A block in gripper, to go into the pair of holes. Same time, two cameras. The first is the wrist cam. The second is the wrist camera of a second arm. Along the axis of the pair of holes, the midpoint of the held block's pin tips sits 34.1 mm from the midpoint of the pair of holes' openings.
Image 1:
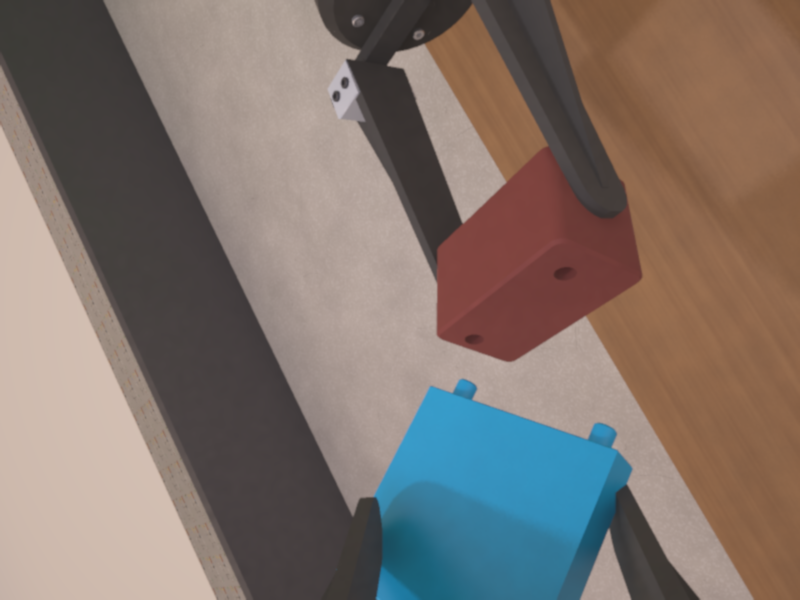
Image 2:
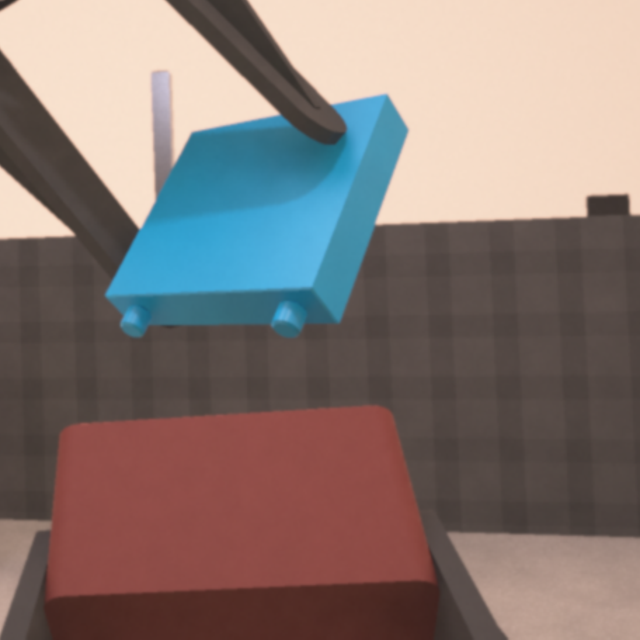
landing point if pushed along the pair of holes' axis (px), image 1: [524, 300]
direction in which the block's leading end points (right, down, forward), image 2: [-0.42, 0.75, -0.51]
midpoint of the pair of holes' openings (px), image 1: [516, 309]
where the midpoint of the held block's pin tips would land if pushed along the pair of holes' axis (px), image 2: [210, 451]
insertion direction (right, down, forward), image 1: [0.04, -0.83, 0.56]
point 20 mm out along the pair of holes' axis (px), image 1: [519, 366]
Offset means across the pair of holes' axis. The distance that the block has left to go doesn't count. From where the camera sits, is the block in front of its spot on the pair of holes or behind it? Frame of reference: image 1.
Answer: in front
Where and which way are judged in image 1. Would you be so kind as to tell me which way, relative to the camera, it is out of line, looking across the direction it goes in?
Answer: Toward the camera
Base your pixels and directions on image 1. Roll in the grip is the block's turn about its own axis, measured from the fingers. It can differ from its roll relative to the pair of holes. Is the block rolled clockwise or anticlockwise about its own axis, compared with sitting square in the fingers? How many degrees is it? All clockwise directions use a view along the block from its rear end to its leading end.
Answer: anticlockwise, 27.9°
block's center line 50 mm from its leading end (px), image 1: [452, 575]
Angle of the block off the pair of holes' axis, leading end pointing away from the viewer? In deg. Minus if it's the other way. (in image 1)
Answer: -10.5
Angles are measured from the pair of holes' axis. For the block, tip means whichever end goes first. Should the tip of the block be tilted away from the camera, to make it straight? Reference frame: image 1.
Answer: Yes
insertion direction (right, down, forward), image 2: [-0.03, 0.60, -0.80]
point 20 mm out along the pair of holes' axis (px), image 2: [229, 377]
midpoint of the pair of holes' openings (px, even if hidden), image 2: [236, 452]
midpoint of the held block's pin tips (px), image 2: [202, 331]
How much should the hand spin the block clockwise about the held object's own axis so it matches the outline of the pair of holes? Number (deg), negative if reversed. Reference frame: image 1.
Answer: -27.5
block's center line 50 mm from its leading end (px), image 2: [275, 169]
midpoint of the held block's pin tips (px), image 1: [532, 403]
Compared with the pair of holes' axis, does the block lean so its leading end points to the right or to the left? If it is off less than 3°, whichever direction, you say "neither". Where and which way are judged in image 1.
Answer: right
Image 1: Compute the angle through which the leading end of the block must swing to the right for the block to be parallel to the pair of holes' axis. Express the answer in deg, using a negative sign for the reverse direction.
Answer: -27.6
